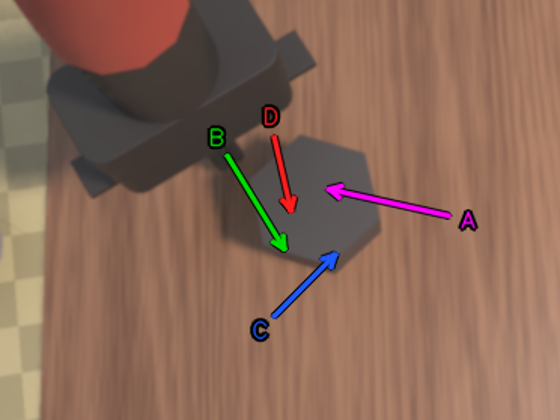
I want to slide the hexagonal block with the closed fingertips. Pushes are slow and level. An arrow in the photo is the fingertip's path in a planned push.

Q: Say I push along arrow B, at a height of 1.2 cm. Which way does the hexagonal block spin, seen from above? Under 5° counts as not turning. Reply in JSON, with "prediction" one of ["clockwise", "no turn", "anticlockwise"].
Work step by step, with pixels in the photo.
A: The push goes from (227, 155) to (284, 249).
In the photo, it goes mostly down.
The center of mass is at (318, 206). Projected to the push's height, it's at (319, 210).
The push's line passes left of the center of mass.
Pushing down, left of the center of mass, turns it counterclockwise.
Answer: {"prediction": "anticlockwise"}
